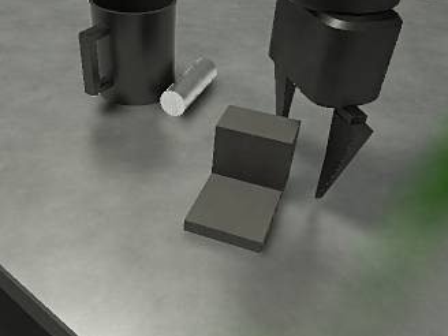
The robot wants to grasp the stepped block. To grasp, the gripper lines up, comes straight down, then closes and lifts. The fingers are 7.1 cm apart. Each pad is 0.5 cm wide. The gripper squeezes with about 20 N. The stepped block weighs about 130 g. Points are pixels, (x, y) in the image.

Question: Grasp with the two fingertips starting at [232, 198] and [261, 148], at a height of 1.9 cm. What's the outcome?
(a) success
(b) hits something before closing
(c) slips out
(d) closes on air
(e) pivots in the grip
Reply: a
